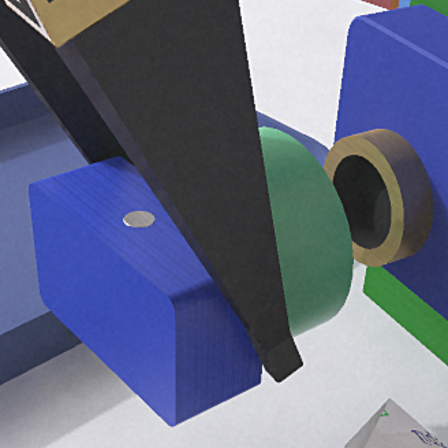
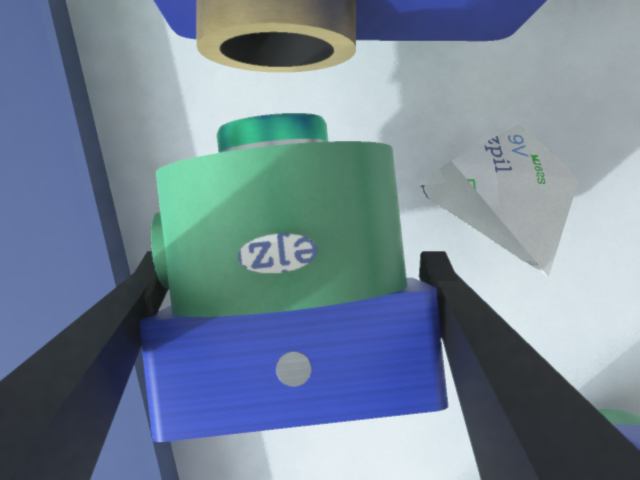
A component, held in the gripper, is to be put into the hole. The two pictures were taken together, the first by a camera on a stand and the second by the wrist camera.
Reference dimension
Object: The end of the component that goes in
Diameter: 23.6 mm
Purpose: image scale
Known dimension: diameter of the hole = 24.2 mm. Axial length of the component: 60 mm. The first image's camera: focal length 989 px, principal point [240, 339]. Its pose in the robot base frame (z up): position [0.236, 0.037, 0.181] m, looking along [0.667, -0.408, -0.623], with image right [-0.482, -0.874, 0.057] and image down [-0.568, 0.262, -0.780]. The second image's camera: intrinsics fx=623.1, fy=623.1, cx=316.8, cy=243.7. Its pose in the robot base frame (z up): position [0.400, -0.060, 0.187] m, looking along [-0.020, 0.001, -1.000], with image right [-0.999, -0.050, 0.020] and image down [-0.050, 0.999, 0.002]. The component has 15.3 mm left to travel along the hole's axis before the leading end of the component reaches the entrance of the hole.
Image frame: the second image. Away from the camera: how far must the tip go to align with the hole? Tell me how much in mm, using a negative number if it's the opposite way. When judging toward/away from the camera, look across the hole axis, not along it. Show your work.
The second image: tip at [271, 124], hole at [277, 51]
The first image: tip at [307, 219], hole at [360, 202]
Let g be the gap along the axis, d the offset away from the second image's camera, and s the offset to the right in the second image
s ≈ -1.3 mm
In the second image it looks 15.0 mm out along the axis: 0.96 g + 0.29 d = 15.0
In the first image it looks 0.3 mm across the axis (down is positive): 0.76 d + 0.65 s = 0.3
Solving: g = 15.2 mm, d = 1.5 mm
Final answer: -1.5
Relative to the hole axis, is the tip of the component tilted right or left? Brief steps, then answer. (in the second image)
Tip at [271, 124]
50 mm back along its center line: [297, 356]
If it were straight, that would be at [271, 358]
The difference has a component of 25.8 px right
At about 4.68 px/mm, that's 25.8 / 4.68 = 5.5 mm
Its rear end leans asin(5.5 / 50) = 6° that way, so its tip points left
Final answer: Left
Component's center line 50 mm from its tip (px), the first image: [137, 286]
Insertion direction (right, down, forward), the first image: [0.85, -0.29, 0.44]
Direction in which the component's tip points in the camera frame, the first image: [0.79, -0.36, 0.50]
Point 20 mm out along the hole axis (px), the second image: [277, 145]
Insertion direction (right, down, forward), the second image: [0.00, -1.00, 0.00]
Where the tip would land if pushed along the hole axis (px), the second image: [271, 53]
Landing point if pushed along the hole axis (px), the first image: [356, 204]
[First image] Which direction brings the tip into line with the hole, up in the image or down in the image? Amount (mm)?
Up, 0.3 mm
